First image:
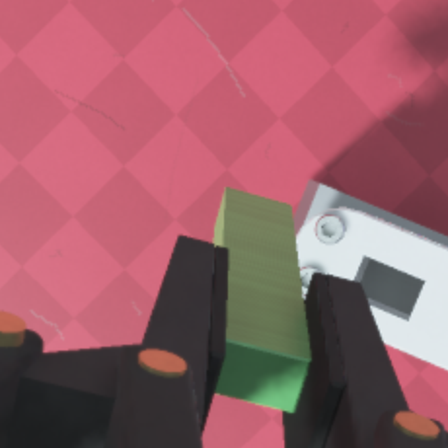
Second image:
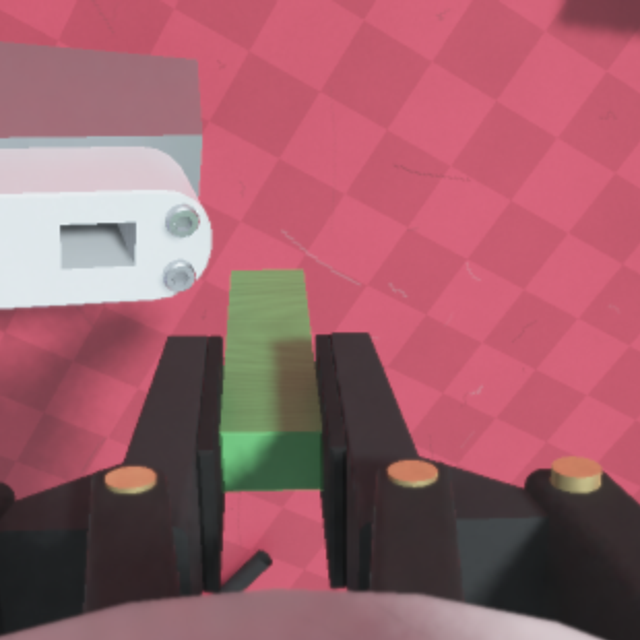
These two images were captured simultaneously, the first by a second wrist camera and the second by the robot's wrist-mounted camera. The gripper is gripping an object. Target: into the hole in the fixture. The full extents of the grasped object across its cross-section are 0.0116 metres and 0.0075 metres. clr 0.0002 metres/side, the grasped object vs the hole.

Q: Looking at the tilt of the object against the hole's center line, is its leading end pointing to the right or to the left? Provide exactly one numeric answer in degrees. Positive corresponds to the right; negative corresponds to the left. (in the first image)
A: -11
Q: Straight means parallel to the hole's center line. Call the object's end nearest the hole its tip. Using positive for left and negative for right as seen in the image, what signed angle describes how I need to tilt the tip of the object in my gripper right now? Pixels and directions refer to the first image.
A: -11°
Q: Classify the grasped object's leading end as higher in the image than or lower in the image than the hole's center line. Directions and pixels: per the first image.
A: higher
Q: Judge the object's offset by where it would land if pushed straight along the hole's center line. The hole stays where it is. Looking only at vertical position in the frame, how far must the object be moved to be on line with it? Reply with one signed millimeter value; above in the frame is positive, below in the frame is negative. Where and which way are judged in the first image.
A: -12.7 mm
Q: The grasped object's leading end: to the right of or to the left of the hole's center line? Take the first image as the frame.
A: left
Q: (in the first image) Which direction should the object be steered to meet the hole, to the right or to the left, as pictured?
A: It should be steered to the right.
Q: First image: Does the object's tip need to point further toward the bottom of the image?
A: Yes
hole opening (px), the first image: (386,288)
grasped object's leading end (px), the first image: (252,215)
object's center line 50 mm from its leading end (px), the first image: (255,326)
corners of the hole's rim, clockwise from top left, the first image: (363,255), (425,280), (408,321), (347,295)
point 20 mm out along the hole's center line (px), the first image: (376,292)
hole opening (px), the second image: (98,245)
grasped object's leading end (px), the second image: (267,291)
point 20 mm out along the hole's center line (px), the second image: (123,311)
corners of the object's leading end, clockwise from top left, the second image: (231,269), (303,268), (303,313), (232,314)
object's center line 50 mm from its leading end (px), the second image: (270,410)
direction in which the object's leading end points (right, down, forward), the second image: [-0.06, -0.45, 0.89]
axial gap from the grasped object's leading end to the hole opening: 11.5 mm
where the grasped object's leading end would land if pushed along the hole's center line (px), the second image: (248,256)
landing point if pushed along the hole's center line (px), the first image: (265,217)
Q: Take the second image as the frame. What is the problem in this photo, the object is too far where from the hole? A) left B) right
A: B
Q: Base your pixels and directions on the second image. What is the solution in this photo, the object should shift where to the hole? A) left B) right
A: A
